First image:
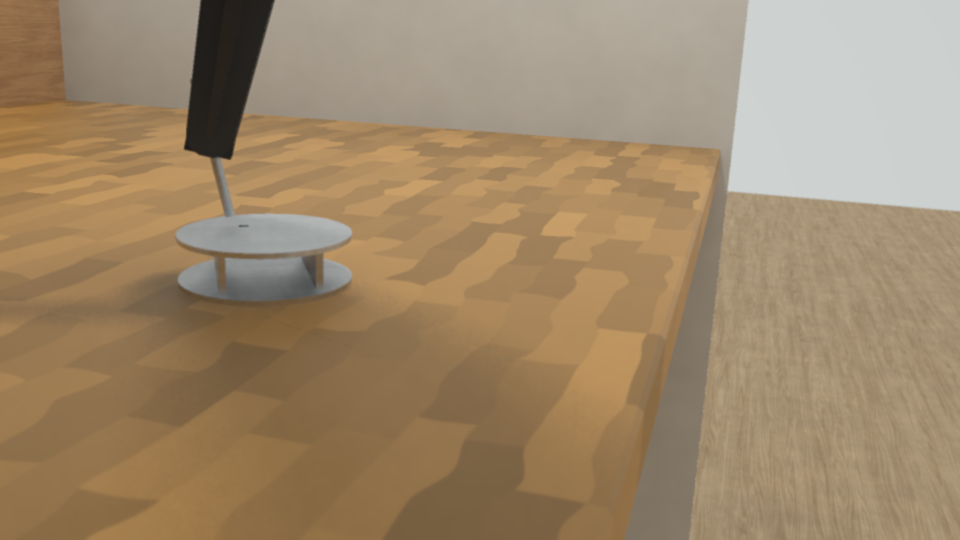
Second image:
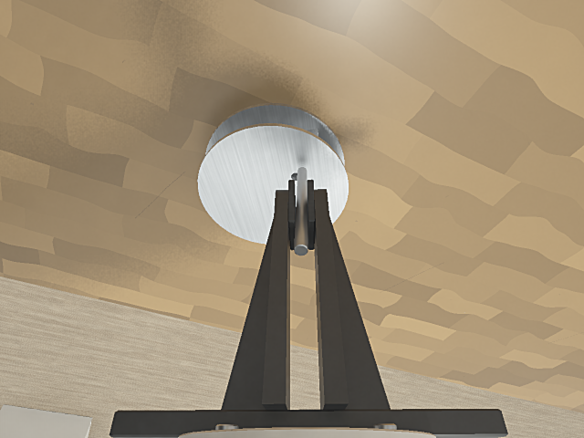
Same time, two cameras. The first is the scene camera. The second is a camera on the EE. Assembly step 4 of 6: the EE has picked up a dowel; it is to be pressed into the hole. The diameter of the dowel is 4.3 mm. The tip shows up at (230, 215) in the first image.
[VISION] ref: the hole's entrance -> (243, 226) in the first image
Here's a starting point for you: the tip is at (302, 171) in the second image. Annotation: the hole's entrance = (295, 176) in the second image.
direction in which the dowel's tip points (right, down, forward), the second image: [0.03, -0.52, 0.86]
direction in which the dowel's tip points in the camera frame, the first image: [0.16, 0.94, 0.31]
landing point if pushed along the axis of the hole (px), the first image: (230, 224)
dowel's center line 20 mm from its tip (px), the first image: (218, 171)
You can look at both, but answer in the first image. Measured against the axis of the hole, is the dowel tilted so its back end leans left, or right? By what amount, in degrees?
left, 12°
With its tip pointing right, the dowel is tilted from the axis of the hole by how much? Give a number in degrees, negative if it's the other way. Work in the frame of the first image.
12
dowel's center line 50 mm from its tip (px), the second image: (301, 232)
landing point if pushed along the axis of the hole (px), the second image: (302, 166)
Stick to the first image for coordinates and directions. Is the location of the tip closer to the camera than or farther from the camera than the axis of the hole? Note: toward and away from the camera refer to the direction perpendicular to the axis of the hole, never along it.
farther
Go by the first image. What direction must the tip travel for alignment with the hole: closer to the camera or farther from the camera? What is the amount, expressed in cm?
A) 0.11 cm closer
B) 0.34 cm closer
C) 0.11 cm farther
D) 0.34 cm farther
B
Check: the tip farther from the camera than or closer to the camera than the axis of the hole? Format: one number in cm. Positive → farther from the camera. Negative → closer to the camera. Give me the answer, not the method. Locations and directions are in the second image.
-0.58
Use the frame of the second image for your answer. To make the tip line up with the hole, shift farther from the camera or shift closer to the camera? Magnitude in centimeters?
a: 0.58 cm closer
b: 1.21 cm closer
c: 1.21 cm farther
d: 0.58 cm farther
d
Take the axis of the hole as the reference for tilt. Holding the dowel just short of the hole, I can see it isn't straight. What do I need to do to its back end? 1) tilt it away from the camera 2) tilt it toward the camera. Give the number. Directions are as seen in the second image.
1
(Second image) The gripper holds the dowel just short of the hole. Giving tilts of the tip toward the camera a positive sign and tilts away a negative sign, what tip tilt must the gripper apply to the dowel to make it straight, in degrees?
+12°
